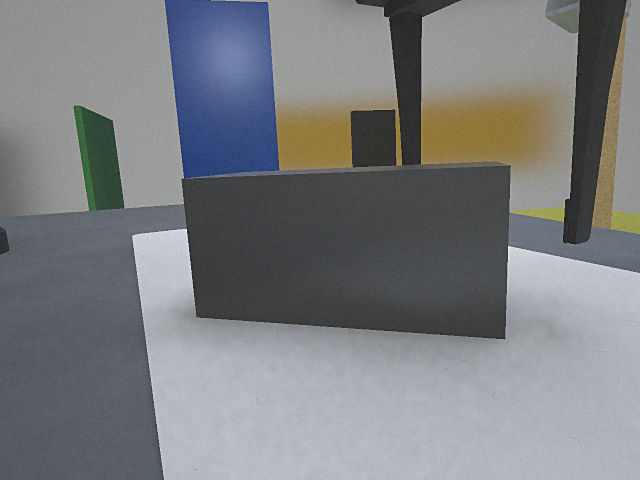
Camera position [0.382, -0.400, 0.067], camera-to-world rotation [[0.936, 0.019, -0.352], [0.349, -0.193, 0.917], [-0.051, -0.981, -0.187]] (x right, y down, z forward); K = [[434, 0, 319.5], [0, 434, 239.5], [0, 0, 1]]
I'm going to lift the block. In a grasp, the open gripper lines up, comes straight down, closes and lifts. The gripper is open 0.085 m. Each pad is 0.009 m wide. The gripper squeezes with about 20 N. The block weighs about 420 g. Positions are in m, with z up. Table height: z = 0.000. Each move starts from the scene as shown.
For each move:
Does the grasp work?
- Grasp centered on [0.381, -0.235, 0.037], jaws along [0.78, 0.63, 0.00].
No.
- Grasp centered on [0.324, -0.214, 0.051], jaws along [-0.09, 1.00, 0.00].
Yes.
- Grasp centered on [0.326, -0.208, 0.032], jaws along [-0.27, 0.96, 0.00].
Yes.
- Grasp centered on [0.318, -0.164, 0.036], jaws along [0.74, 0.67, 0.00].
No.
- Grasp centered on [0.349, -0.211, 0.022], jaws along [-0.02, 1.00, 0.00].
Yes.
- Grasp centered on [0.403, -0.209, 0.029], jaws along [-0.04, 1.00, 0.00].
No.
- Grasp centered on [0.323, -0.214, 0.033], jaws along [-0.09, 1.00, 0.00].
Yes.
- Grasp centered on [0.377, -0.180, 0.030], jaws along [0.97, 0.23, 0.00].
No.
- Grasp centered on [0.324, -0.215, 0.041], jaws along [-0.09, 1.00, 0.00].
Yes.
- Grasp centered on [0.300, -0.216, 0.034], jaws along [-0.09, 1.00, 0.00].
Yes.
